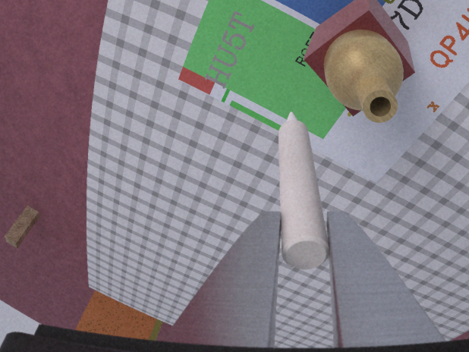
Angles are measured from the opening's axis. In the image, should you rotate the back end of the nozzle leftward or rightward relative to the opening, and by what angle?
Leftward, 4°

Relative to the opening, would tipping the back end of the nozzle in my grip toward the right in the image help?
No

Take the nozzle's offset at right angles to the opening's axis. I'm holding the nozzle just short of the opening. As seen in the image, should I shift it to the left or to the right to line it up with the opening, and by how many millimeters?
To the right, 41.8 mm

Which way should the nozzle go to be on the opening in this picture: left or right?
right

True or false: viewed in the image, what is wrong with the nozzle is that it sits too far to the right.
False
